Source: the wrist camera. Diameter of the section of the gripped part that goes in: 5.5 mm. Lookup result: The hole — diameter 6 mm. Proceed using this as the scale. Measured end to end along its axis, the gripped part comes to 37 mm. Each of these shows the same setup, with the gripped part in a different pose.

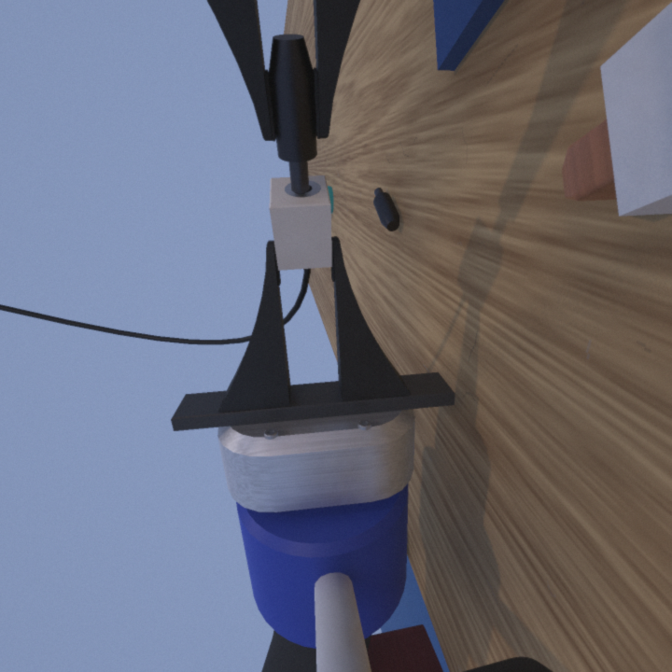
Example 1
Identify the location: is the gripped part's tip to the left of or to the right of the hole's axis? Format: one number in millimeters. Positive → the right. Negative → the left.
-0.8

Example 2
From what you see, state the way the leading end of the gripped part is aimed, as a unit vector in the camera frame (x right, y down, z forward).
[0.01, 0.68, 0.74]

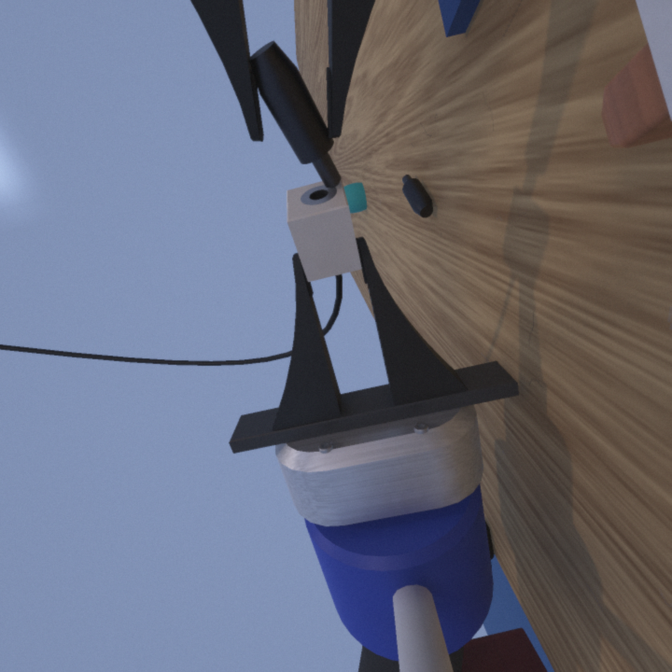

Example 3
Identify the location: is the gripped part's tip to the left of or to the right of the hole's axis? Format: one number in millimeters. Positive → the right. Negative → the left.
5.4

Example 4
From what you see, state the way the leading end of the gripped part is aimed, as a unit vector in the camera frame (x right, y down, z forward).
[0.46, 0.56, 0.69]

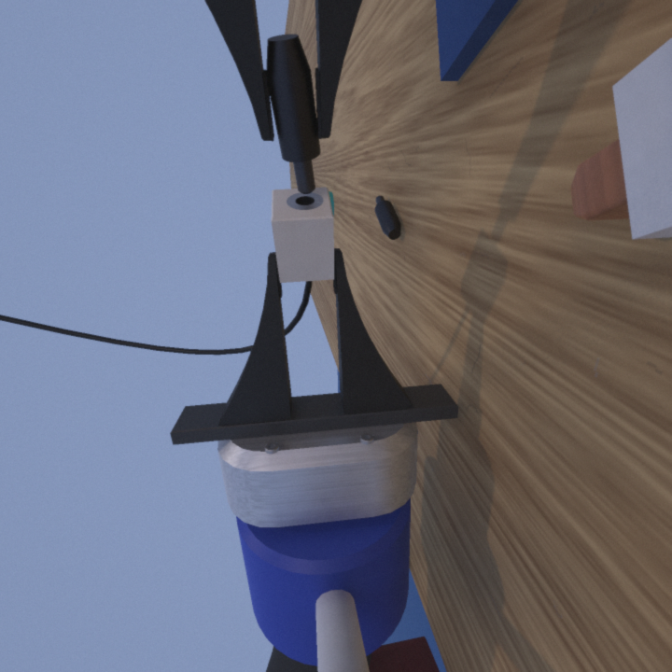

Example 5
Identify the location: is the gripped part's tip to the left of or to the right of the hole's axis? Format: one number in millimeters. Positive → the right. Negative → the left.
0.8

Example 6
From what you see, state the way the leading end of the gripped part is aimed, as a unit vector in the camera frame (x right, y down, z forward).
[0.09, 0.67, 0.73]

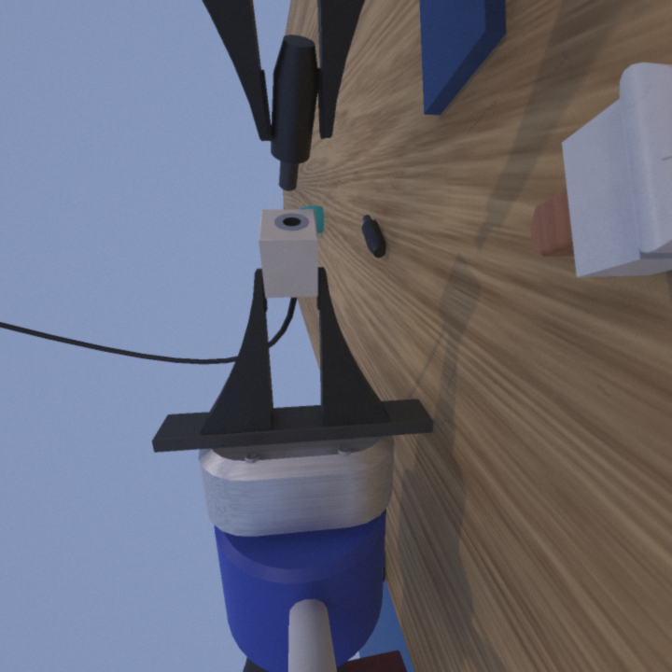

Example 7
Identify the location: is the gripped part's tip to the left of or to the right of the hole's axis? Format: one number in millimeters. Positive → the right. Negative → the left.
-0.8

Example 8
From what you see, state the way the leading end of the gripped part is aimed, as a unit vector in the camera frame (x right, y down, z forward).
[-0.18, 0.58, 0.79]

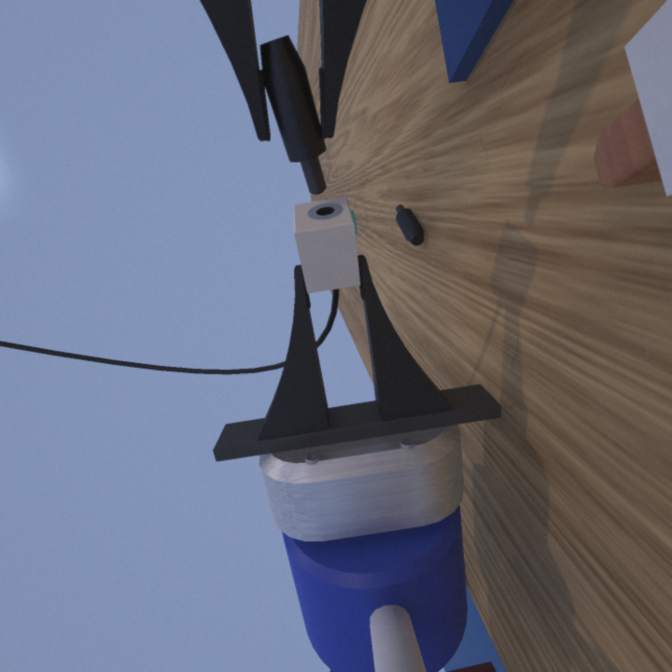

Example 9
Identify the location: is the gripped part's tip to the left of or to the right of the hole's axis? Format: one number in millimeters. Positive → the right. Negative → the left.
-1.1

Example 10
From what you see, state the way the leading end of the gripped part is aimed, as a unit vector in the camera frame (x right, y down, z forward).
[0.26, 0.72, 0.64]

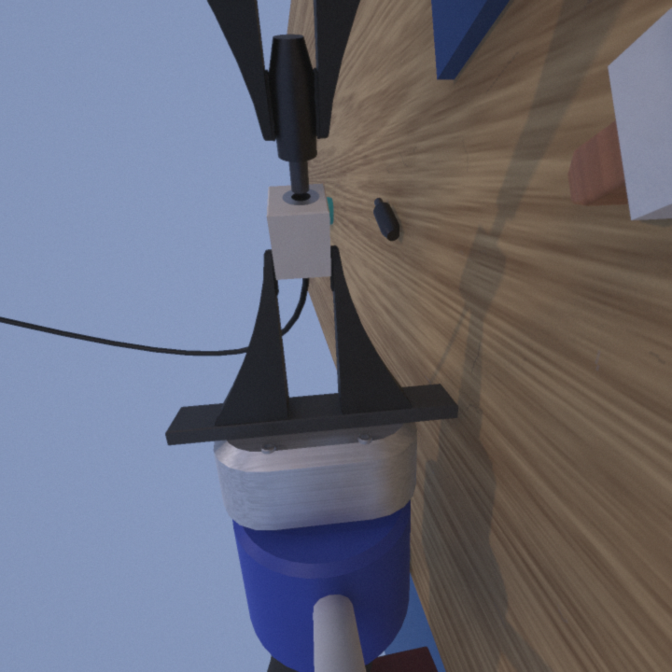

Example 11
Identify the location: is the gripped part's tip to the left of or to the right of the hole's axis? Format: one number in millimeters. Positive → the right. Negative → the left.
0.0

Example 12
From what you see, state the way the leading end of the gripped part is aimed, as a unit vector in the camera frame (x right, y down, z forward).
[0.01, 0.70, 0.72]
